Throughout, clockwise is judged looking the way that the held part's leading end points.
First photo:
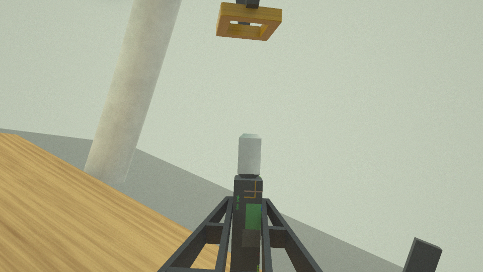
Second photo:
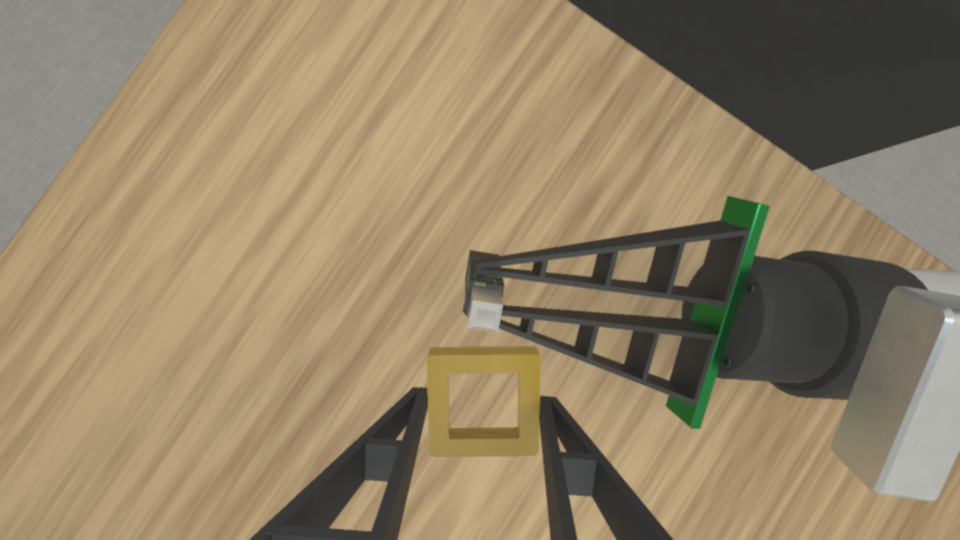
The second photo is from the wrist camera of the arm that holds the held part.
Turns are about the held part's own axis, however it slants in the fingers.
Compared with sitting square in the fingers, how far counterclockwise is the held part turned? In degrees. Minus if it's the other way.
4

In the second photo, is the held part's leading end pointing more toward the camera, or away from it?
Away

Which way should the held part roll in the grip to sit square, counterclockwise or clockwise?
Clockwise
